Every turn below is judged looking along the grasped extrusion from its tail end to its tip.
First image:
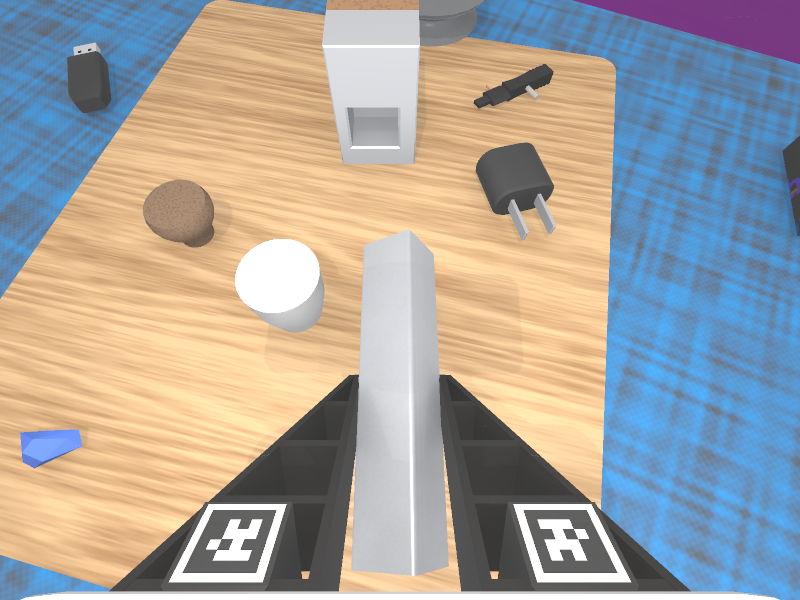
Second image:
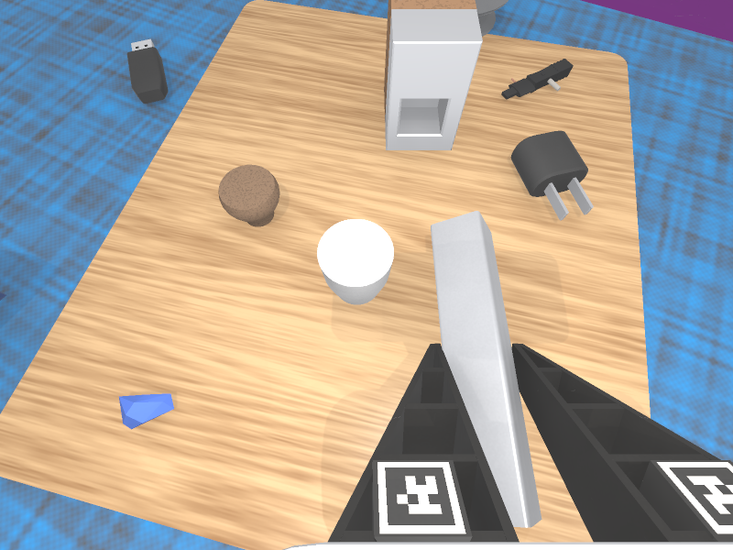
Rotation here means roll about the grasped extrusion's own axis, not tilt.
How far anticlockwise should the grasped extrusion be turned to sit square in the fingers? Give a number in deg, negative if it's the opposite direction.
-31
